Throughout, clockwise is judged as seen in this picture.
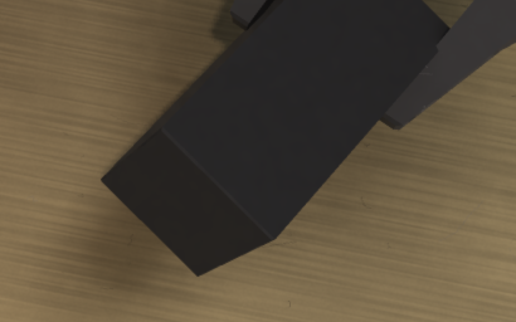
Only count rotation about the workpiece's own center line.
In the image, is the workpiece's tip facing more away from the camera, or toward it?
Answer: Toward
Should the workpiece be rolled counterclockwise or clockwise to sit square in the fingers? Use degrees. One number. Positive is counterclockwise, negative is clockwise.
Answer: 16
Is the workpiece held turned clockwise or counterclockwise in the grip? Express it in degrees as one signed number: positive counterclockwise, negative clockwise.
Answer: -16
